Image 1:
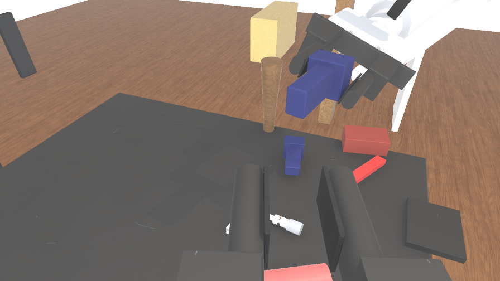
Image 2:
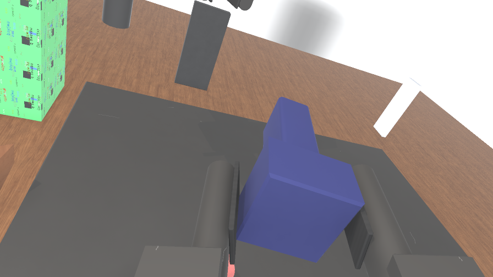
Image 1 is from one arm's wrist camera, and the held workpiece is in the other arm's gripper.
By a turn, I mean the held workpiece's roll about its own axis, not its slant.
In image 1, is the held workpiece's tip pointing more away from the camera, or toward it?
toward

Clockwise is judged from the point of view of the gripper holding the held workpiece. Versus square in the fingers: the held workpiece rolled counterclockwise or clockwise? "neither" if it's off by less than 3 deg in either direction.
clockwise

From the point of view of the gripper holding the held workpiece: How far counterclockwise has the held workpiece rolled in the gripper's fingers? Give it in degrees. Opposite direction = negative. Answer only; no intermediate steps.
-20
